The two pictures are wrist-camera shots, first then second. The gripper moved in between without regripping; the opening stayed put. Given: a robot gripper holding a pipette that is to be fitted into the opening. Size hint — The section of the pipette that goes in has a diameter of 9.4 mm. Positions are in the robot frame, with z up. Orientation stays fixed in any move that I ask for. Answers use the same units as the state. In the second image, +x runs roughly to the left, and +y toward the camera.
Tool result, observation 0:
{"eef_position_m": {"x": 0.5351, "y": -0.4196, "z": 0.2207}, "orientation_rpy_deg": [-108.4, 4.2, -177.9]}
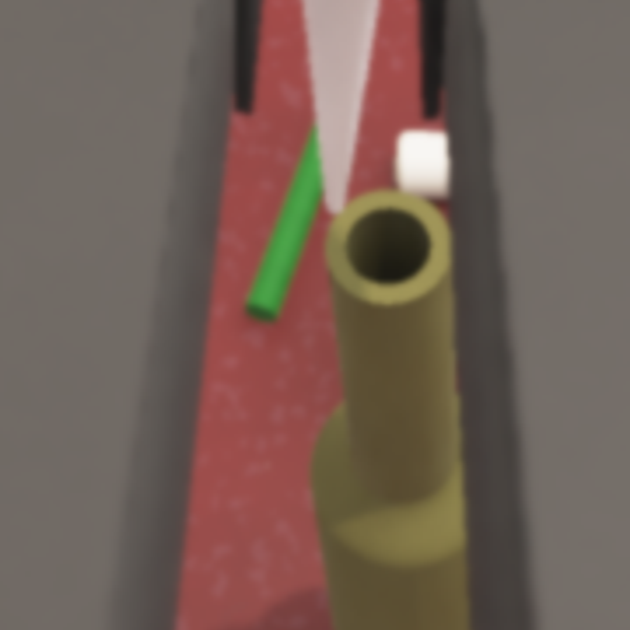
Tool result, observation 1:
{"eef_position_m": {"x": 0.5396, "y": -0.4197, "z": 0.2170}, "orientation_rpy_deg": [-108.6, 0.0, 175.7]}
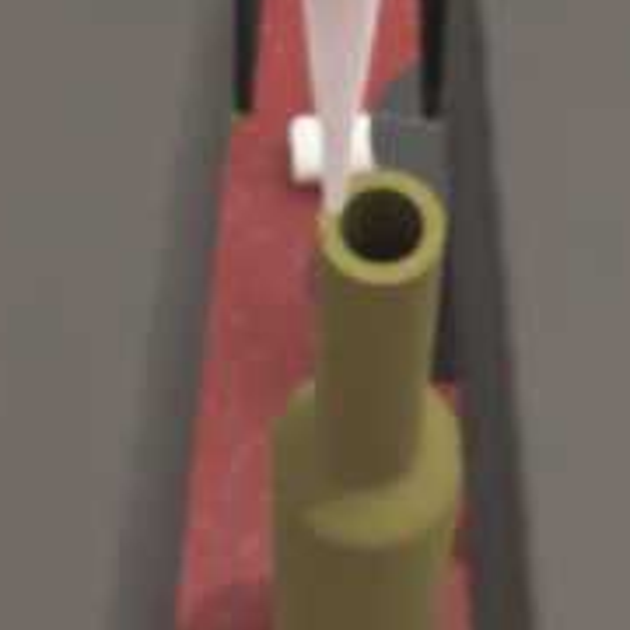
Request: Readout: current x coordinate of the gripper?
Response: 0.5396 m

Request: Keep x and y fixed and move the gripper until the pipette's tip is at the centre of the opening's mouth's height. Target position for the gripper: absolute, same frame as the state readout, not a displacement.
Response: {"x": 0.5396, "y": -0.4197, "z": 0.2101}

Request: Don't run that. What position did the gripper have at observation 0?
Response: {"x": 0.5351, "y": -0.4196, "z": 0.2207}

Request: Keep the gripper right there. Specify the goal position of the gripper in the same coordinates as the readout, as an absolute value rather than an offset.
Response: {"x": 0.5396, "y": -0.4197, "z": 0.2170}
